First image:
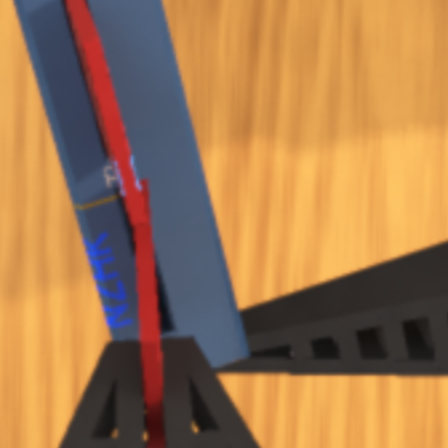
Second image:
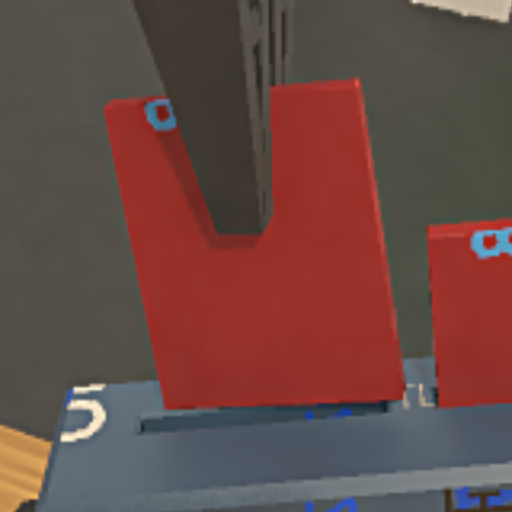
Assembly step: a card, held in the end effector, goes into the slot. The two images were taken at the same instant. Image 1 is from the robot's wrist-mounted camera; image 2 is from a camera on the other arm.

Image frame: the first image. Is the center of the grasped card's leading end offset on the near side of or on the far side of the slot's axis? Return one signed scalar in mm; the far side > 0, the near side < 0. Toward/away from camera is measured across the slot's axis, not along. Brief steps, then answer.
The first image: leading end at [144, 254], slot at [146, 263]
The second image: leading end at [284, 400], slot at [263, 412]
Let g be the gap along the axis, d the offset away from the first image's camera, and s the offset to the right in the first image
s ≈ 0.1 mm
In the first image it looks -1.2 mm out along the axis: 0.53 g + 0.85 d = -1.2
In the second image it looks 0.8 mm out along the axis: 0.77 g + 0.05 d - 0.63 s = 0.8
Solving: g = 1.3 mm, d = -2.2 mm
Final answer: -2.2
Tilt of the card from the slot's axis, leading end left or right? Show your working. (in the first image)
Leading end at [144, 254]
30 mm back along its center line: [154, 415]
If it were straight, that would be at [189, 392]
The difference has a component of 41.3 px left
At about 8.97 px/mm, that's 41.3 / 8.97 = 4.6 mm
Its back end leans asin(4.6 / 30) = 9° that way, so its leading end points right
Final answer: right
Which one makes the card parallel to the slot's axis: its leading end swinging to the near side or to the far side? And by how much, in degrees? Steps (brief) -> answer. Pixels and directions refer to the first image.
Leading end at [144, 254]
30 mm back along its center line: [154, 415]
If it were straight, that would be at [189, 392]
The difference has a component of 11.9 px to the far side
At about 7.48 px/mm, that's 11.9 / 7.48 = 1.6 mm
Its back end leans asin(1.6 / 30) = 3° that way, so its leading end points to the near side
Final answer: 3 deg to the far side
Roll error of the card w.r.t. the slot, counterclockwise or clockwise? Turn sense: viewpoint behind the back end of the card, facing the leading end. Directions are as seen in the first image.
clockwise
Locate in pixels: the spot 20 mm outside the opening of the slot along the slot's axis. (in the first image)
[174, 348]
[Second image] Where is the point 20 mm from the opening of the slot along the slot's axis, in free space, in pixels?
[239, 240]
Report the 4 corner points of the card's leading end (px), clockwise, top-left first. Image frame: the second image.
[171, 399], [406, 389], [403, 401], [165, 411]
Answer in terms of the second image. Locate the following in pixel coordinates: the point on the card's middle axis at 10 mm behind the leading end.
[268, 308]
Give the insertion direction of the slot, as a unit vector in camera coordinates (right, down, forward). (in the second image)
[0.08, 0.91, 0.41]
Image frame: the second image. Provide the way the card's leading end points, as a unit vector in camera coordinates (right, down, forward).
[0.14, 0.95, 0.27]
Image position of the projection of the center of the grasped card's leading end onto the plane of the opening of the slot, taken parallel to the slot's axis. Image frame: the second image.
[286, 410]
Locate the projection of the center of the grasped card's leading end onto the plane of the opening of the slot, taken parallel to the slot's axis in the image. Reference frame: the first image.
[142, 249]
